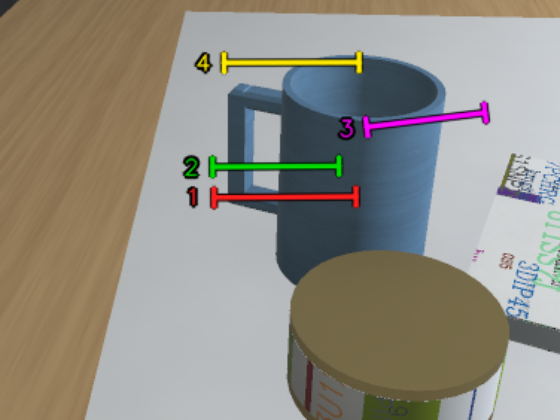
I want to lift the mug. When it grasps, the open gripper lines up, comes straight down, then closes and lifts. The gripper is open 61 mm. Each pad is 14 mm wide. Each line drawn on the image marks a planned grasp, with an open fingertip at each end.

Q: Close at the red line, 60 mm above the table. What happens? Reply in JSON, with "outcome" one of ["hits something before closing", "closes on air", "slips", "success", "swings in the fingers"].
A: {"outcome": "hits something before closing"}
